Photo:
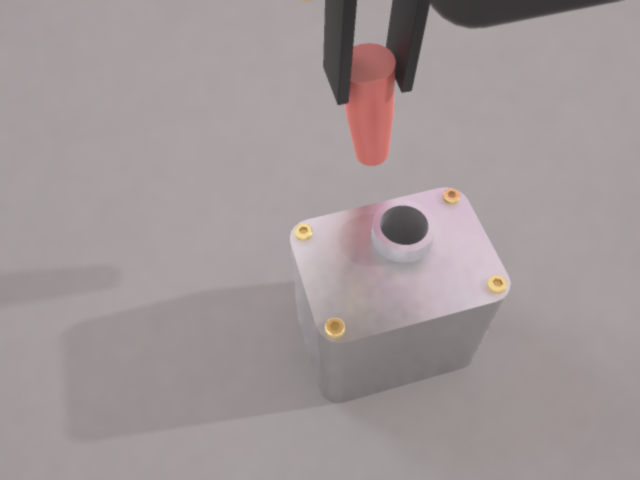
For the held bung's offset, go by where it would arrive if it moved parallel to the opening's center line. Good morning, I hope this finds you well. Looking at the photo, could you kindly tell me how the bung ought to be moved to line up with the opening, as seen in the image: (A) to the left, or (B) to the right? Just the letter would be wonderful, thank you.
B
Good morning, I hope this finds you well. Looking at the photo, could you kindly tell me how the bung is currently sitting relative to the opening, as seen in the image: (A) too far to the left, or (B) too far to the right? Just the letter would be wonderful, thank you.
A
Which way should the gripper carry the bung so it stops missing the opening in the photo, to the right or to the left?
It should carry it to the right.
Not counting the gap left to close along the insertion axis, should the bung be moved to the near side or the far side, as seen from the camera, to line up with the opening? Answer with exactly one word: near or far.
near
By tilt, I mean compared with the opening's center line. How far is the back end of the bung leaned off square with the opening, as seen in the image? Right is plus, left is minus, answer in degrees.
-5°
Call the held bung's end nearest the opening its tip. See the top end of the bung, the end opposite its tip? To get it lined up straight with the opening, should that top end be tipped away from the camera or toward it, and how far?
Away from the camera, 6 degrees.
